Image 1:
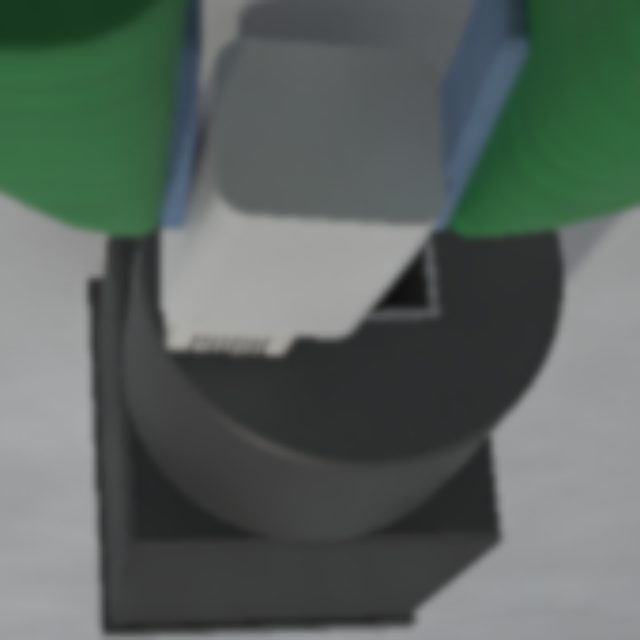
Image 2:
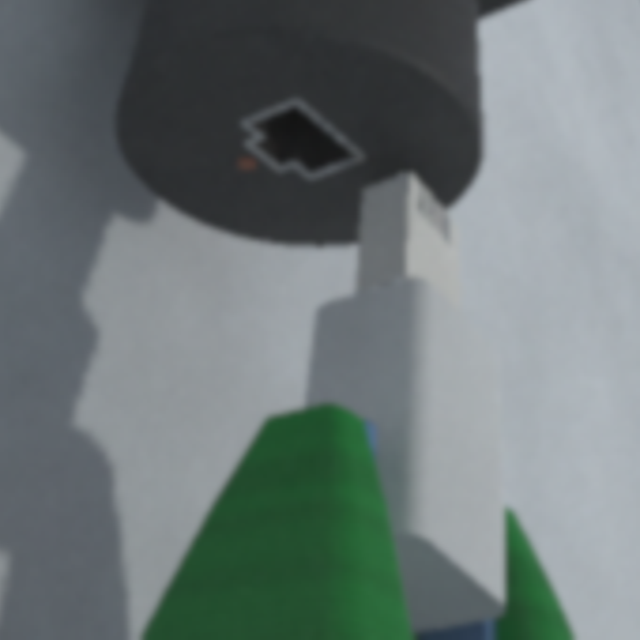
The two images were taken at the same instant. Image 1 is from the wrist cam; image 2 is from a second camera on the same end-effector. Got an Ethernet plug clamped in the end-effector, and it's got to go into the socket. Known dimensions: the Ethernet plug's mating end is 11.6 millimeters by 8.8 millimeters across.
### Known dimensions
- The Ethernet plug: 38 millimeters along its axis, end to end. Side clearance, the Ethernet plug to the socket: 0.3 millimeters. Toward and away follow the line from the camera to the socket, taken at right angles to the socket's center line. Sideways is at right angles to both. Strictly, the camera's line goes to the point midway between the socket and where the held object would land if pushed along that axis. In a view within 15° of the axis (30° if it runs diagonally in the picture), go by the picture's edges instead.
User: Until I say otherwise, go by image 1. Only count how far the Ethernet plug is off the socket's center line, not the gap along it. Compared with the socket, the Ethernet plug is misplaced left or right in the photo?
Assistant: Left
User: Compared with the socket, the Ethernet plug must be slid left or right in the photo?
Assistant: Right
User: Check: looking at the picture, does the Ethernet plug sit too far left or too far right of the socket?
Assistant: Too far left
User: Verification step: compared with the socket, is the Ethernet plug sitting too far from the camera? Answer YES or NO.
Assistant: NO
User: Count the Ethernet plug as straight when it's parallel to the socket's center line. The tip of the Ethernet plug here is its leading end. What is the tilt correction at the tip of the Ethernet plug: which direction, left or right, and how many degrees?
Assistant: Right, 5°
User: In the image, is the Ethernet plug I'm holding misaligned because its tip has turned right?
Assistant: No
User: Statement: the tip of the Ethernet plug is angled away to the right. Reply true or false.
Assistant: false
